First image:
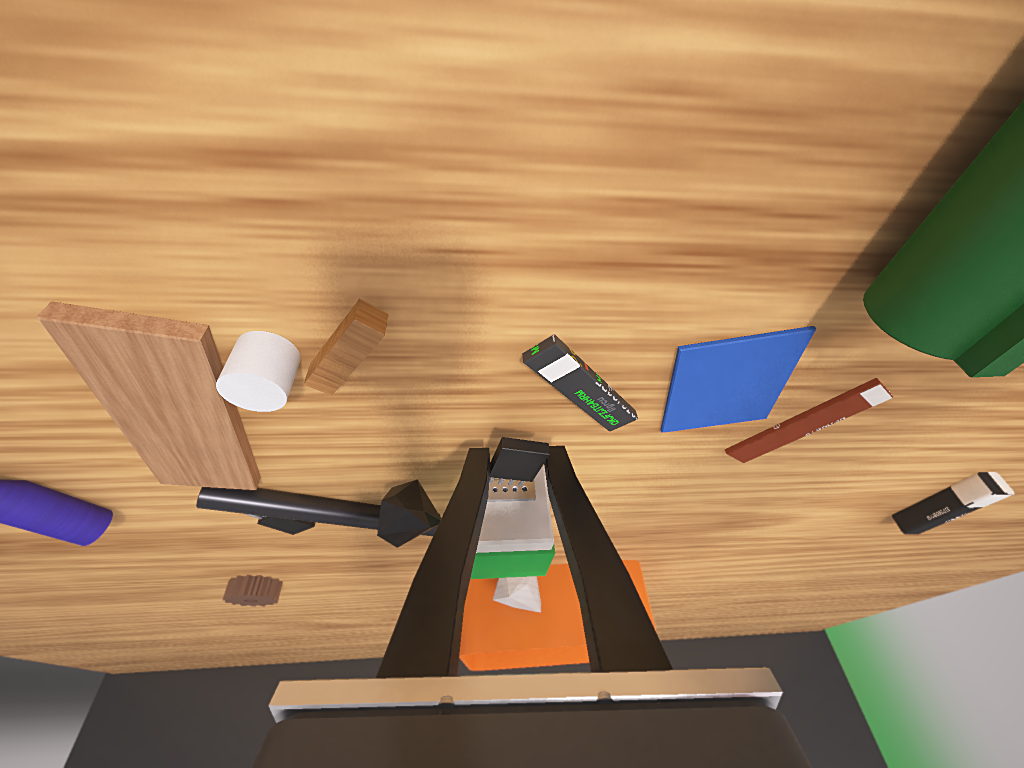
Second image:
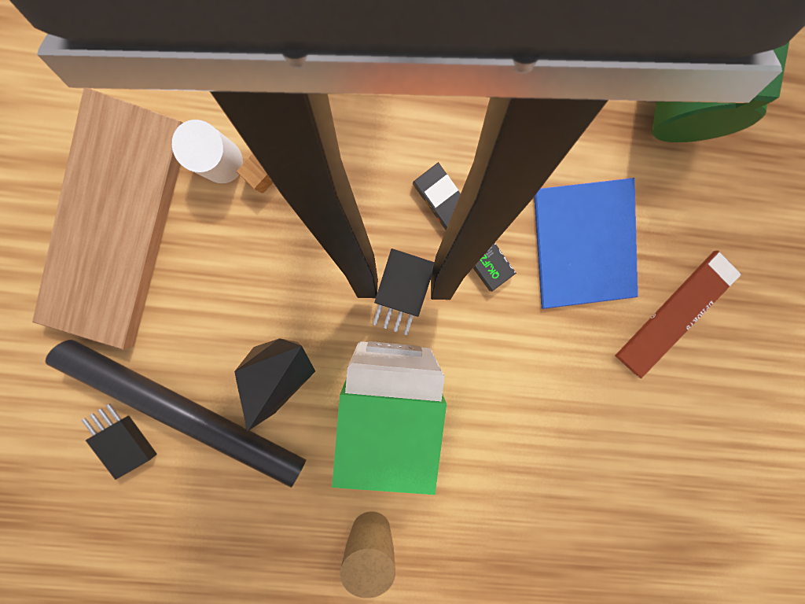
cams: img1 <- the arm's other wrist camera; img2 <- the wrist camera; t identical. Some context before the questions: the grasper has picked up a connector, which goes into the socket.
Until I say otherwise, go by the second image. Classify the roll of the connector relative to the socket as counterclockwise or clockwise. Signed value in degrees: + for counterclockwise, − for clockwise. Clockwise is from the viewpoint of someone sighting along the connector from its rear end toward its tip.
-2
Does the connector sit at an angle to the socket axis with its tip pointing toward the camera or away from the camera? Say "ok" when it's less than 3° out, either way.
ok
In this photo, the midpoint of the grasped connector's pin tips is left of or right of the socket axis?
left
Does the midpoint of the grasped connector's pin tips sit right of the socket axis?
no
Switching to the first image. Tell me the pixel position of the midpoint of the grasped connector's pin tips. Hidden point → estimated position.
[505, 483]
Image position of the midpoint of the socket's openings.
[510, 489]
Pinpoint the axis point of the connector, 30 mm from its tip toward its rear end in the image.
[522, 452]
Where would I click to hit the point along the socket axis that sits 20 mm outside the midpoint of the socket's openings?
[512, 470]
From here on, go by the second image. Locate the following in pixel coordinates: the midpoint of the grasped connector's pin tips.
[389, 329]
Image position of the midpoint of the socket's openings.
[394, 346]
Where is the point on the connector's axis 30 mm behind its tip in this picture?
[409, 268]
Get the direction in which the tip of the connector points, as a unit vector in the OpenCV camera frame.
[-0.31, 0.95, 0.10]
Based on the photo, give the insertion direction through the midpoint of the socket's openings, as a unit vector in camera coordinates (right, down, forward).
[-0.10, 0.99, 0.12]
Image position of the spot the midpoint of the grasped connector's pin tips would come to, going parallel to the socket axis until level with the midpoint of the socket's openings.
[388, 345]
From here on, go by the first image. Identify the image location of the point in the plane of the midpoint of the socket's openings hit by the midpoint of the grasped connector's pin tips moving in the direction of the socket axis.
[504, 490]
